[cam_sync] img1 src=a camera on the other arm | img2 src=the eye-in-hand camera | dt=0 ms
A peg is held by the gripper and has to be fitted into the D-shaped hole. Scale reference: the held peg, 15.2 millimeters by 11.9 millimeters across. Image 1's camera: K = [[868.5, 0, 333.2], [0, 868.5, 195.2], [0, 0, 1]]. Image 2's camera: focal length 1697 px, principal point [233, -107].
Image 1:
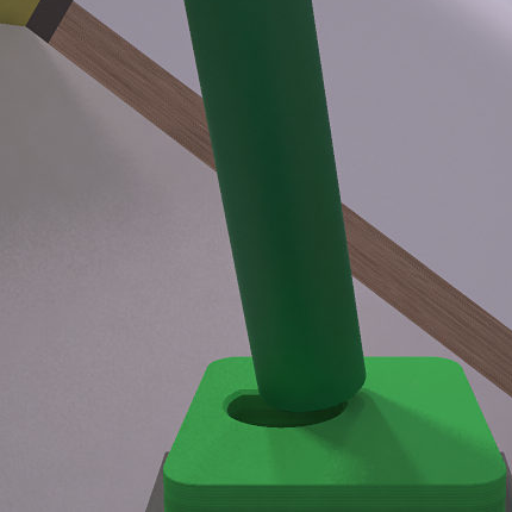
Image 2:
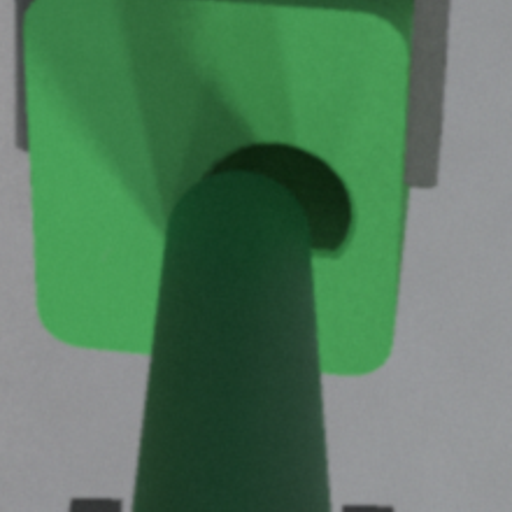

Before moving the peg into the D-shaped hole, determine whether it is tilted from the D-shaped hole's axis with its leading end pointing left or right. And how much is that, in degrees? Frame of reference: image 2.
Left, 6 degrees
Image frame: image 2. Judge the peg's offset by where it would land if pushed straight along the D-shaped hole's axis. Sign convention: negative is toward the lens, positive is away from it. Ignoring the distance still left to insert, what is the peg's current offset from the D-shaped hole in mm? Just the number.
3.1
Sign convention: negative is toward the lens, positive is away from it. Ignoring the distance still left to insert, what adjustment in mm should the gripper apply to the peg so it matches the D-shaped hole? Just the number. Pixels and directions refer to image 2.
-3.1
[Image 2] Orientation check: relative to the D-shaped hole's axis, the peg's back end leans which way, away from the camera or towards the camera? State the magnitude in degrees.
Towards, 12 degrees
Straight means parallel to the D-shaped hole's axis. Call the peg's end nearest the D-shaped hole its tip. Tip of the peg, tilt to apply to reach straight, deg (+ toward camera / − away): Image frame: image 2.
12°
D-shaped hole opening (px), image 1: [285, 403]
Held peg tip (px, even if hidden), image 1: [312, 384]
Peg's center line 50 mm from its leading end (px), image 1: [252, 25]
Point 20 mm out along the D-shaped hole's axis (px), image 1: [284, 259]
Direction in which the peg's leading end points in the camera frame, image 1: [0.14, 0.94, 0.31]
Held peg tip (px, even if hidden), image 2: [237, 237]
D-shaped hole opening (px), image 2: [275, 211]
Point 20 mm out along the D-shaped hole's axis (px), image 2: [247, 329]
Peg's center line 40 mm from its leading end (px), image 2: [233, 438]
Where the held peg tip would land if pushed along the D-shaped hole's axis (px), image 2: [240, 227]
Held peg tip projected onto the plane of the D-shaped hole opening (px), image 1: [312, 396]
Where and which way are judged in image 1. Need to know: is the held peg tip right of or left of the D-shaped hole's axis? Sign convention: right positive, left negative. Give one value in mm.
3.8
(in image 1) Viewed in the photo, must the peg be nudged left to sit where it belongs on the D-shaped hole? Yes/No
Yes
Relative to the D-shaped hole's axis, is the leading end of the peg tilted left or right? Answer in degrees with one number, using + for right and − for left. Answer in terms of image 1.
8
